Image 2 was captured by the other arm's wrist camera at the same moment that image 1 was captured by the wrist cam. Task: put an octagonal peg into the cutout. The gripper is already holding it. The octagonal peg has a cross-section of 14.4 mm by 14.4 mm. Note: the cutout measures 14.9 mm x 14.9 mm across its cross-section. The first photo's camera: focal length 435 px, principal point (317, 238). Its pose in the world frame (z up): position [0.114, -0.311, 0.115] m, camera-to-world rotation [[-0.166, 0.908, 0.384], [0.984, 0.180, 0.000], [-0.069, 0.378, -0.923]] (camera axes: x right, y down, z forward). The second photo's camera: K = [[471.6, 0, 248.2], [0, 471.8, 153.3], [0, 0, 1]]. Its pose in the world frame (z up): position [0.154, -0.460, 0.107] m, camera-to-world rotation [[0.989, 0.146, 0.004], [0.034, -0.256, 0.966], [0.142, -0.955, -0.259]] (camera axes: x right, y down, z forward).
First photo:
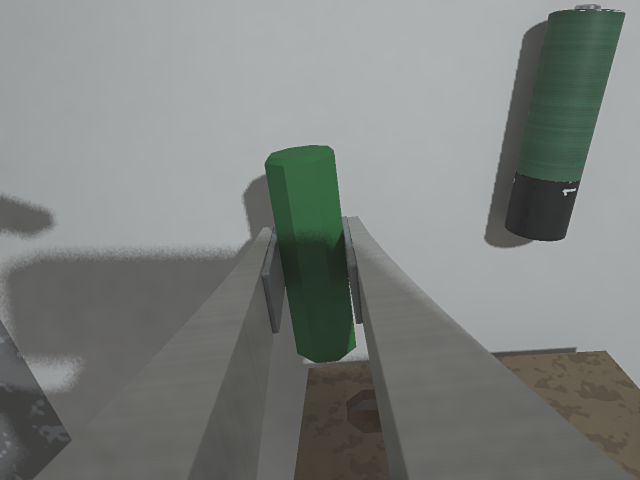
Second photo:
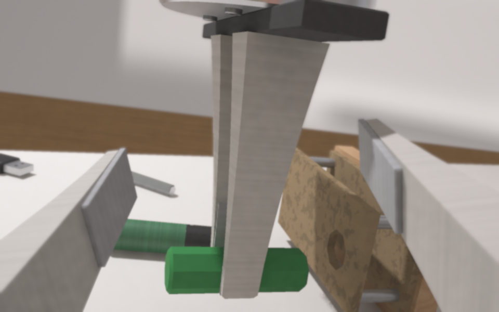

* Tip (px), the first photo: (327, 346)
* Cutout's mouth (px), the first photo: (374, 409)
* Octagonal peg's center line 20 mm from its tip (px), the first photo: (316, 275)
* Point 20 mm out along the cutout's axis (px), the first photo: (367, 344)
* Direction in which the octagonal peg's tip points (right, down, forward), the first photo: [0.13, 0.92, 0.37]
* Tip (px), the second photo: (301, 269)
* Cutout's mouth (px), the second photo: (336, 249)
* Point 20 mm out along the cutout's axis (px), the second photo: (288, 249)
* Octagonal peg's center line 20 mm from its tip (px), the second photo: (249, 269)
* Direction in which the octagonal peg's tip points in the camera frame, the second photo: [0.96, 0.07, 0.28]
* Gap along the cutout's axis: 18.1 mm
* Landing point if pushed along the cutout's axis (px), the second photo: (346, 269)
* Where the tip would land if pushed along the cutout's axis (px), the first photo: (335, 403)
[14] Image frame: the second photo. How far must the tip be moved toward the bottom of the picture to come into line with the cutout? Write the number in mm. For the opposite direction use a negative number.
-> -7.4
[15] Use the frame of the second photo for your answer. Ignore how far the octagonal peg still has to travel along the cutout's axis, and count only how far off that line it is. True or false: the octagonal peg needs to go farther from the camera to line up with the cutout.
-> True
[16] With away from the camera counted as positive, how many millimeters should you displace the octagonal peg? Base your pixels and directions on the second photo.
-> 7.6 mm
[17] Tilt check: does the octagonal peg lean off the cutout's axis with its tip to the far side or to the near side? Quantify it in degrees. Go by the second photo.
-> 0°
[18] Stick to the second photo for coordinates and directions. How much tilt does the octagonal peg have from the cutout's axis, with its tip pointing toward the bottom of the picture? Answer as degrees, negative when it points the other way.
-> 0
